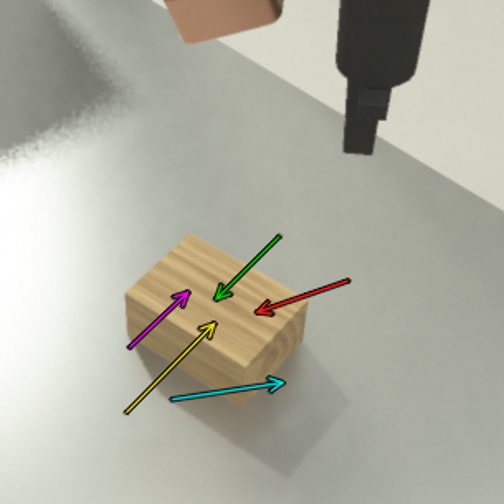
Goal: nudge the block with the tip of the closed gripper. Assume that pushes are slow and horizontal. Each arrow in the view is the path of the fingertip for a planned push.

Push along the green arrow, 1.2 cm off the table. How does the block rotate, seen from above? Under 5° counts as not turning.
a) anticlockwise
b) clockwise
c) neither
a
